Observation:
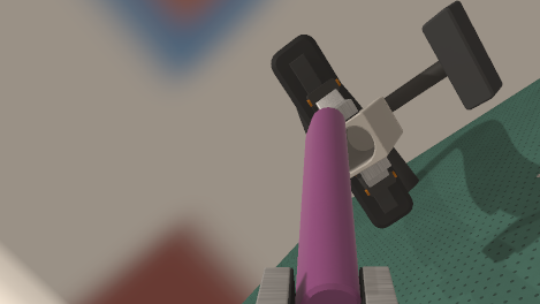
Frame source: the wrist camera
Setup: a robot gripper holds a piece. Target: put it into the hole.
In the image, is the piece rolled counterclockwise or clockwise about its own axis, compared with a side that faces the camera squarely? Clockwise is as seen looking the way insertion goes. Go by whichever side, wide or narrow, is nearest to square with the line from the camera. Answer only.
clockwise
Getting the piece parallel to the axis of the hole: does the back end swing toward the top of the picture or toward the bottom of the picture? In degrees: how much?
13 deg up
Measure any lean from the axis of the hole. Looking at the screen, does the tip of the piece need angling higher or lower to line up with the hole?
Lower
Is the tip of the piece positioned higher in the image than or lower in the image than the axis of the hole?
higher
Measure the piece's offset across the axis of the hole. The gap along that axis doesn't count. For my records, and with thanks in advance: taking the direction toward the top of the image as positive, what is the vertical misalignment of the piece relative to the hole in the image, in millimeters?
+12.0 mm
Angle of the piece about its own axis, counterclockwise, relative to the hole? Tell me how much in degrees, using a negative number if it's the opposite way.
31
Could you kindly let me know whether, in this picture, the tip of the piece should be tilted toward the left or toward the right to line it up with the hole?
The tip should be tilted toward the right.
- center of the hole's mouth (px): [348, 151]
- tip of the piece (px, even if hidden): [325, 130]
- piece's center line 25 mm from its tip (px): [325, 158]
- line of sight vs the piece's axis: 27 deg
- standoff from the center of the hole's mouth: 10.4 mm
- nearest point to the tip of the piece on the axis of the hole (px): [342, 157]
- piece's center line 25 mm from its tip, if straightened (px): [305, 144]
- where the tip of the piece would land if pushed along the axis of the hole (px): [331, 125]
